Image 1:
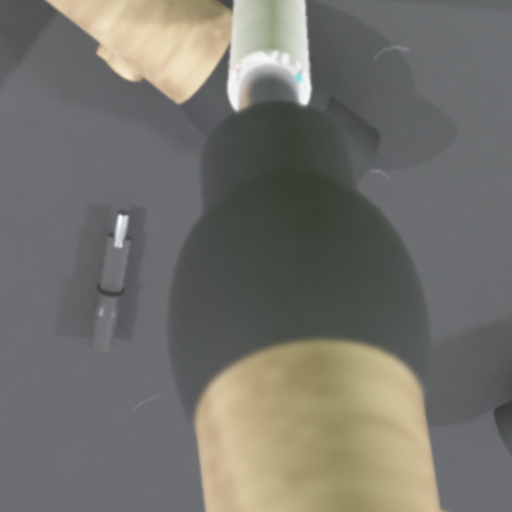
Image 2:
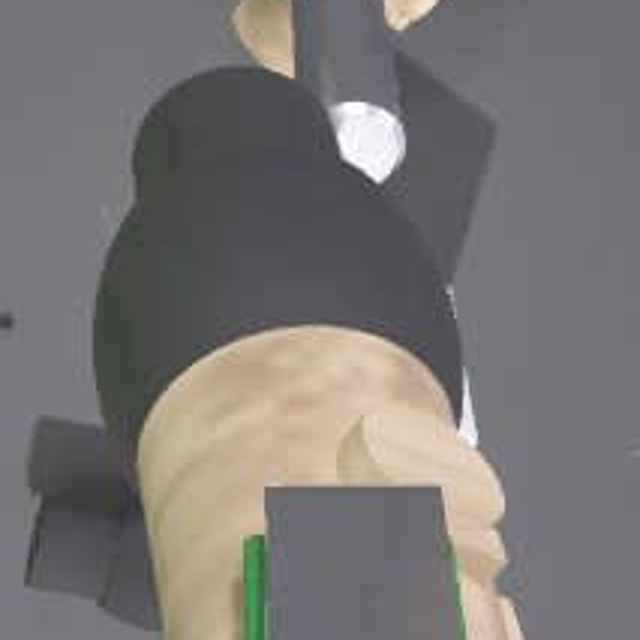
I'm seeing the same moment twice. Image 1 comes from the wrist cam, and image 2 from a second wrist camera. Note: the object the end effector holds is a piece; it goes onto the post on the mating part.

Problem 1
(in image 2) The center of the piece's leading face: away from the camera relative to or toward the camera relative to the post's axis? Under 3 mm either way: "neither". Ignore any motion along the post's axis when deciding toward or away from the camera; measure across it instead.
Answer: neither

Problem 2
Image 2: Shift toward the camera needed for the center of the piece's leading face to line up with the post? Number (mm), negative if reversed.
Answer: -1.8
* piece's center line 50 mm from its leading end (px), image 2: x=290, y=421
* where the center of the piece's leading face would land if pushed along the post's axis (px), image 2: x=235, y=146
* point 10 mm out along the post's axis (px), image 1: x=268, y=261

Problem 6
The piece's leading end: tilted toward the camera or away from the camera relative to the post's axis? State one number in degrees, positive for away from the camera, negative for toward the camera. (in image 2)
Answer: 4.3

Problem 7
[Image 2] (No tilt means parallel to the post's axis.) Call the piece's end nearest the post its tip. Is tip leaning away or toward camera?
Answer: away
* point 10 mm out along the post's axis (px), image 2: x=357, y=200

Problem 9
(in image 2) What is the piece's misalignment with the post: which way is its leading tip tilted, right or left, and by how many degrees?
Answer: Left, 6.5 degrees

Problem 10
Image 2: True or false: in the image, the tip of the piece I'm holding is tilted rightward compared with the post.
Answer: False
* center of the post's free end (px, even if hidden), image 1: x=268, y=228

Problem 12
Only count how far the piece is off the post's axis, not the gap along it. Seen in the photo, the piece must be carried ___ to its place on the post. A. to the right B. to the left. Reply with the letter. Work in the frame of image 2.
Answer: A

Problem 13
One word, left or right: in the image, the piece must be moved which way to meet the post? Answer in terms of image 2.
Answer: right
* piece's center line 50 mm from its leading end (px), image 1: x=306, y=391
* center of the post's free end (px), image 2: x=352, y=152
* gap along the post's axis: 2.4 mm
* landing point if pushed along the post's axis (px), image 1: x=274, y=156
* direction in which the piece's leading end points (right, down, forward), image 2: [-0.11, -0.57, 0.82]
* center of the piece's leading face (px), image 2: x=235, y=157
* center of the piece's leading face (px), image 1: x=275, y=163

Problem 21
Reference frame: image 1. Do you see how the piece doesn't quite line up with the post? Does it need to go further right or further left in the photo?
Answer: It needs to go further left.
